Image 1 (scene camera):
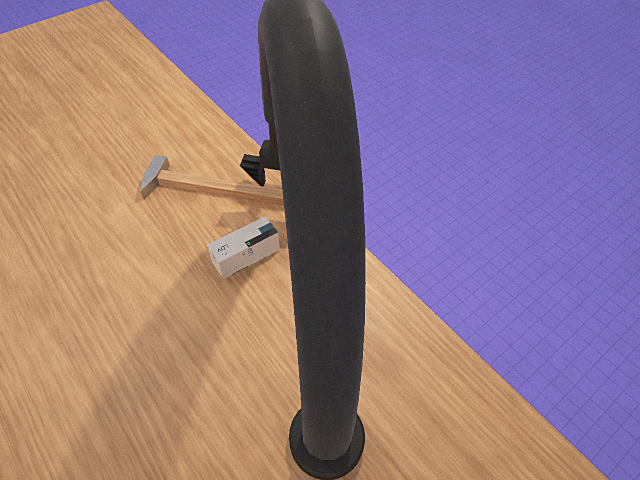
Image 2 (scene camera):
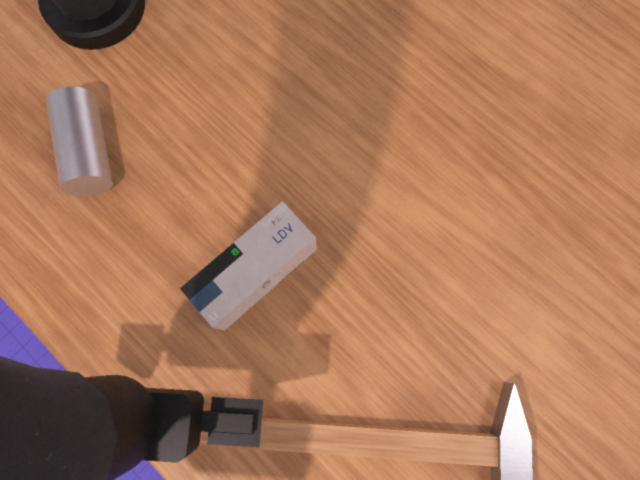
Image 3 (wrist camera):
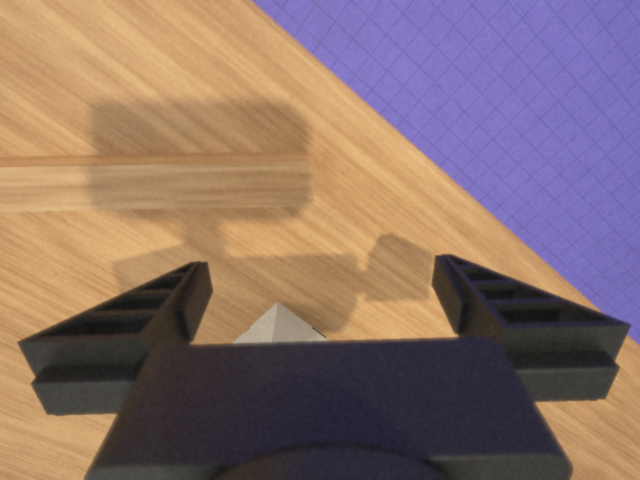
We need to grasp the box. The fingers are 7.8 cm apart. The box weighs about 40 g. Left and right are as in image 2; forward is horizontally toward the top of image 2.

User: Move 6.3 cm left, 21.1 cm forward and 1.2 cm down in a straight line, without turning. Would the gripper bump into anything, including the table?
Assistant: No
